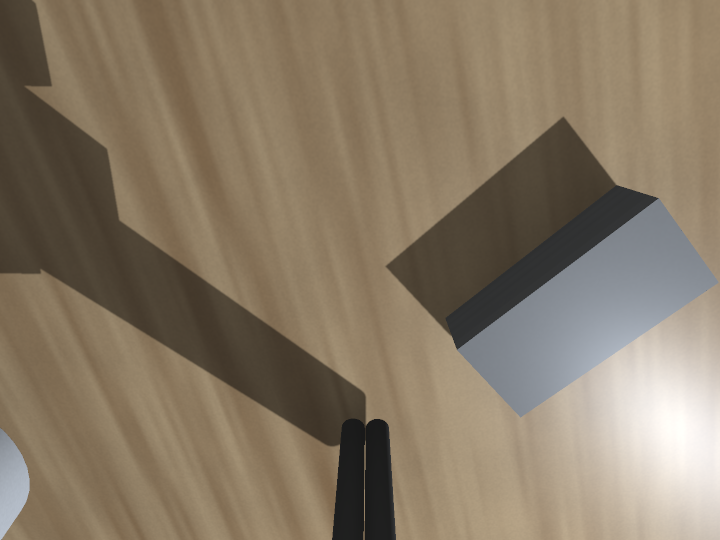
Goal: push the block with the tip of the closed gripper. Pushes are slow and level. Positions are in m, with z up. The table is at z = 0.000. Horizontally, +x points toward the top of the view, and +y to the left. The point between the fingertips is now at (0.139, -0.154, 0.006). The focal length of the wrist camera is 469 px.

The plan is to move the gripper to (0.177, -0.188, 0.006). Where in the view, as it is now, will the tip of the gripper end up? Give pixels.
(511, 312)

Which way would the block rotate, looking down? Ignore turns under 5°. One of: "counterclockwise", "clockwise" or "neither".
clockwise
